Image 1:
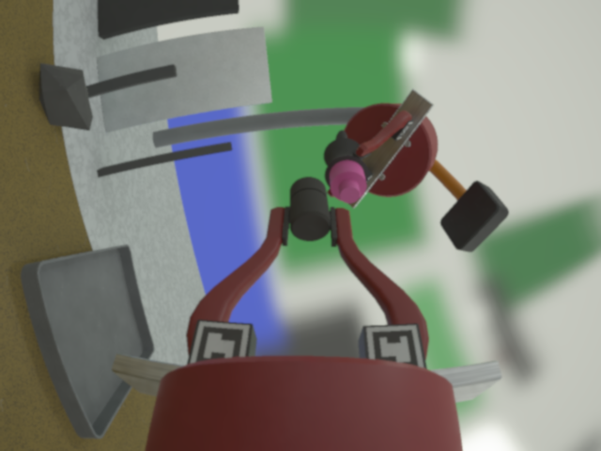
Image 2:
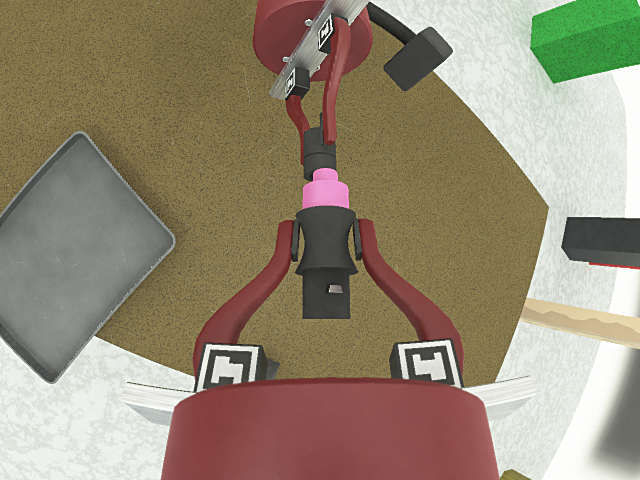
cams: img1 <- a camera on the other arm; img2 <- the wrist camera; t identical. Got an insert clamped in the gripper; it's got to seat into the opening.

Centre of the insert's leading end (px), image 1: [350, 195]
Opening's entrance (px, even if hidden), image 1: [307, 191]
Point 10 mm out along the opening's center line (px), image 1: [306, 179]
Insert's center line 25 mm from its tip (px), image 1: [345, 169]
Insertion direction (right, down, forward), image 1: [0.03, 0.66, -0.75]
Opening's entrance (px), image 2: [320, 176]
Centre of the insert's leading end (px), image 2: [325, 173]
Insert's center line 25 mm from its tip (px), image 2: [326, 231]
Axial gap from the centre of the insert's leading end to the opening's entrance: 7.8 mm
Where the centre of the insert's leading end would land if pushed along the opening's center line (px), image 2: [324, 156]
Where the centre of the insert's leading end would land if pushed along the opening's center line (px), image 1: [352, 205]
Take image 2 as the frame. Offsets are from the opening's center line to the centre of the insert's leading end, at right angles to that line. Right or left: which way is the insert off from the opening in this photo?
It's off to the right.
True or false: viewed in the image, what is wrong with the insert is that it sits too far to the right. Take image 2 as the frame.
True
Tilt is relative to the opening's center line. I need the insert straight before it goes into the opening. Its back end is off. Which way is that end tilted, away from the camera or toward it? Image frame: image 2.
Toward the camera.
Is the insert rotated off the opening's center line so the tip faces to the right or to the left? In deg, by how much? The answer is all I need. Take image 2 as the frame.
Right, 0.3 degrees
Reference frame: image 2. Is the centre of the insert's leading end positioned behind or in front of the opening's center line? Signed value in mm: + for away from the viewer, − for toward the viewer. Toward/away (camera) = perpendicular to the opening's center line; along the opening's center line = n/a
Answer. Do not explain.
-22.4
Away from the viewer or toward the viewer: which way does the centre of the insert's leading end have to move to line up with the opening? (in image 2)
Away
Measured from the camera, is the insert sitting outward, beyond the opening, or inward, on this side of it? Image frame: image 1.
Outward
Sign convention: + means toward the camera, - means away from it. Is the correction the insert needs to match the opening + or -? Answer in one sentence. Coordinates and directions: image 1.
The correction is +.
